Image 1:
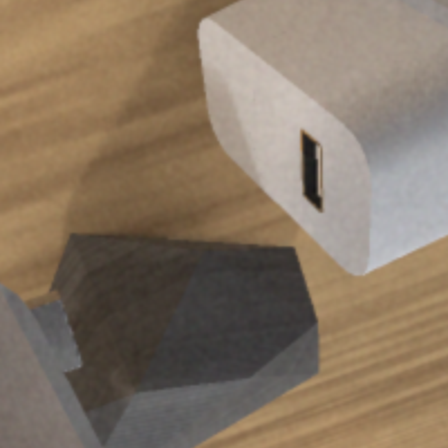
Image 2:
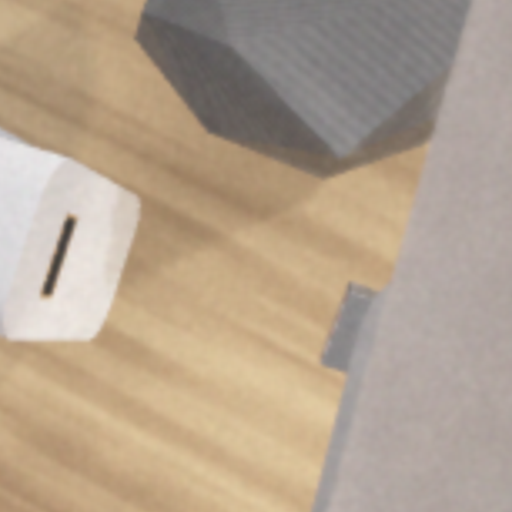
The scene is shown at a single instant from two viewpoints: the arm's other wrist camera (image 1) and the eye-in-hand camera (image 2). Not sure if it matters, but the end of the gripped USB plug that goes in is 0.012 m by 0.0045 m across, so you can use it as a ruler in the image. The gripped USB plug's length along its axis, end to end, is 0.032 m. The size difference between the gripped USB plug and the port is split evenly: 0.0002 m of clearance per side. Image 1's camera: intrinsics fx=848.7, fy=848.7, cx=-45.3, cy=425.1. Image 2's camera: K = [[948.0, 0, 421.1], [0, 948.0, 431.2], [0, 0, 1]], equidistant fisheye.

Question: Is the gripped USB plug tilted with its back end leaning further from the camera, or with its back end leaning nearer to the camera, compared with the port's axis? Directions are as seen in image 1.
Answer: further
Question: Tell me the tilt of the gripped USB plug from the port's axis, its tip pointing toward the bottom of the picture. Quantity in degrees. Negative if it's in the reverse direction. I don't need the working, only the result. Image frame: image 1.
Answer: 7.2
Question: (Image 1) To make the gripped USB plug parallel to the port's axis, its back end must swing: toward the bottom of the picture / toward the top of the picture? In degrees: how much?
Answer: down, 7.2°
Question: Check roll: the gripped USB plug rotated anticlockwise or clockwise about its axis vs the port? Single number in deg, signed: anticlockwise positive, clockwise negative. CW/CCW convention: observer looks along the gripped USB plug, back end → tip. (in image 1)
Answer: 22.6
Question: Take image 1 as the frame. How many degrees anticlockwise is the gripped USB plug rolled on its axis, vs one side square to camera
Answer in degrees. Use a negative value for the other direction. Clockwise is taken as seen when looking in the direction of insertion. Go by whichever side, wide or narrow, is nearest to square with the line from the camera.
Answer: -22.9
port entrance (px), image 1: (312, 171)
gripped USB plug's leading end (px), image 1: (70, 328)
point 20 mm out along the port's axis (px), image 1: (191, 230)
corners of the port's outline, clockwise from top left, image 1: (302, 130), (320, 146), (321, 211), (304, 195)
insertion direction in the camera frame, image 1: [0.90, -0.43, -0.07]
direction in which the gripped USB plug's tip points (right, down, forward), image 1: [0.93, -0.30, -0.20]
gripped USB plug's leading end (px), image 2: (334, 322)
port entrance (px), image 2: (58, 256)
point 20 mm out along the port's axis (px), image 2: (178, 297)
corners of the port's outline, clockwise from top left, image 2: (66, 215), (77, 219), (51, 296), (40, 295)
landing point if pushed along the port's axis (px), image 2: (58, 230)
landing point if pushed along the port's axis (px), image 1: (327, 204)
